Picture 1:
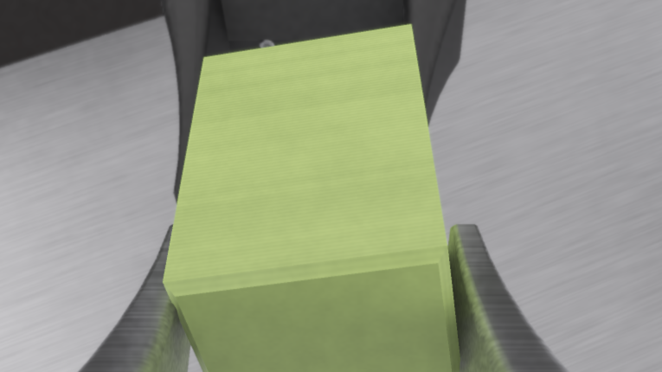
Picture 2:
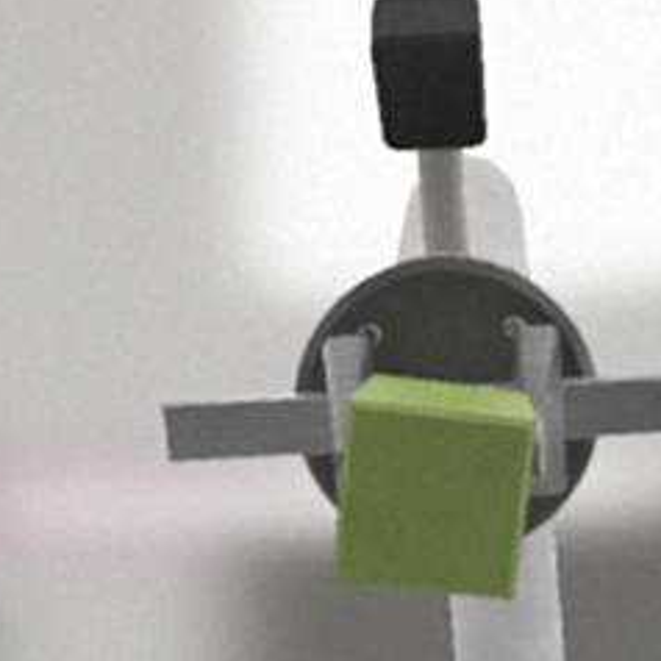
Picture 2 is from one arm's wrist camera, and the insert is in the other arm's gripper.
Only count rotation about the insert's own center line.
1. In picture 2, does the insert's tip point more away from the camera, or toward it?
toward
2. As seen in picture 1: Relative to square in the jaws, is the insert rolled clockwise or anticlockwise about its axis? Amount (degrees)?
anticlockwise, 10.1 degrees
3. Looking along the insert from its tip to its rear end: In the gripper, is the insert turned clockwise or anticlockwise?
clockwise
